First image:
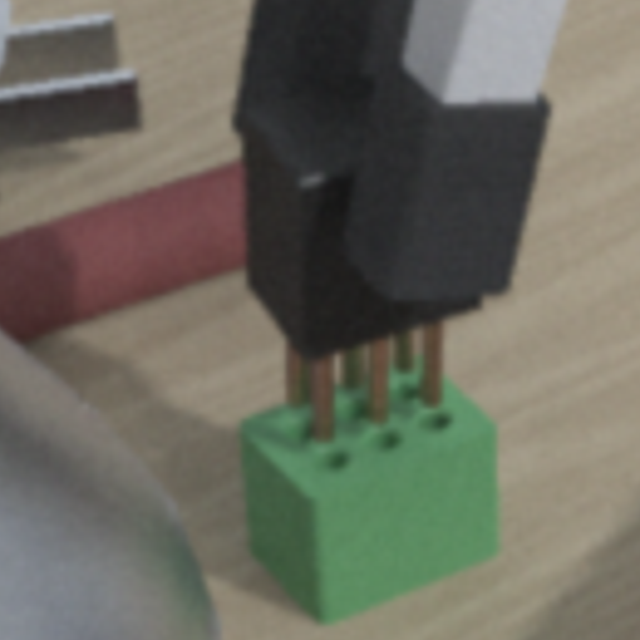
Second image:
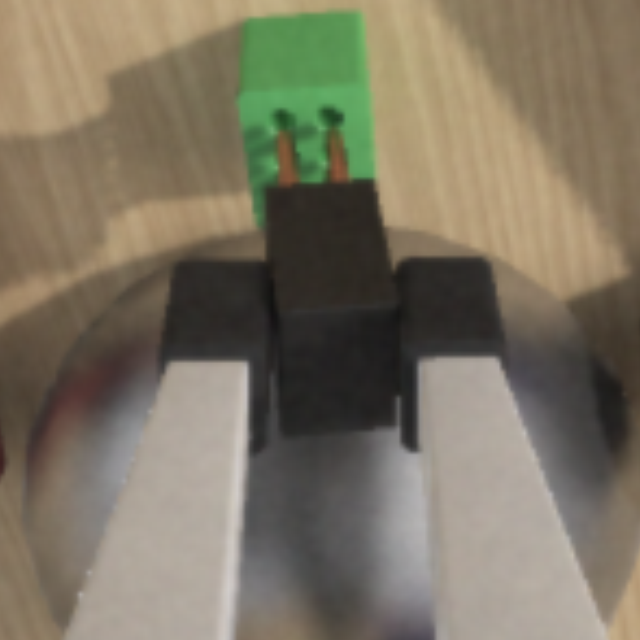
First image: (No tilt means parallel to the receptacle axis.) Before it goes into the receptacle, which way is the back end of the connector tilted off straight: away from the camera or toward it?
The back end is tilted 5° toward the camera.
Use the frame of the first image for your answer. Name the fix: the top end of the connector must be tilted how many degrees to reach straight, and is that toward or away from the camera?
5 degrees away from the camera
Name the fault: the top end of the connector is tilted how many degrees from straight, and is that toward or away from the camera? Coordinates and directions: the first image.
5 degrees toward the camera
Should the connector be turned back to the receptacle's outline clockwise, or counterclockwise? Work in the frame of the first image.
counterclockwise
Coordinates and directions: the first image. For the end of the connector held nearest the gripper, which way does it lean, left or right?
right
